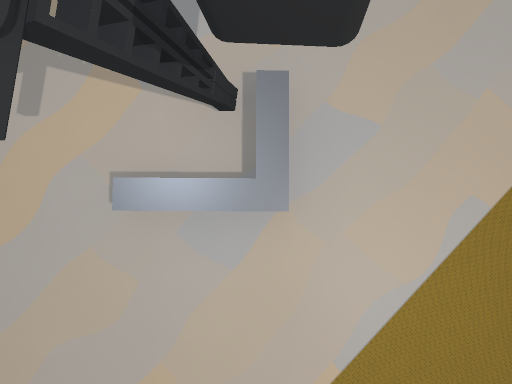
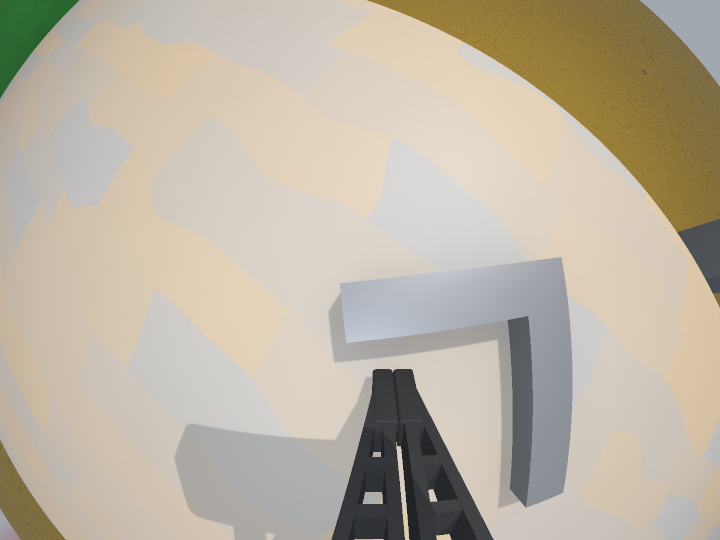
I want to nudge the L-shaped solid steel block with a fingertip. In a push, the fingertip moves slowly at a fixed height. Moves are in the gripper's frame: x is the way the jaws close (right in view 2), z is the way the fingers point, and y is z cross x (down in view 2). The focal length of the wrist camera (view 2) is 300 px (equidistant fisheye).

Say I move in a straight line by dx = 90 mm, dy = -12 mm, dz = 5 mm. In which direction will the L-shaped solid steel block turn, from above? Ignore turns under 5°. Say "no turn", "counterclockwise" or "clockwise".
no turn

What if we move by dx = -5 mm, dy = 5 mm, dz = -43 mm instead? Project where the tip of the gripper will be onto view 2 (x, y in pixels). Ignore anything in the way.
[381, 486]
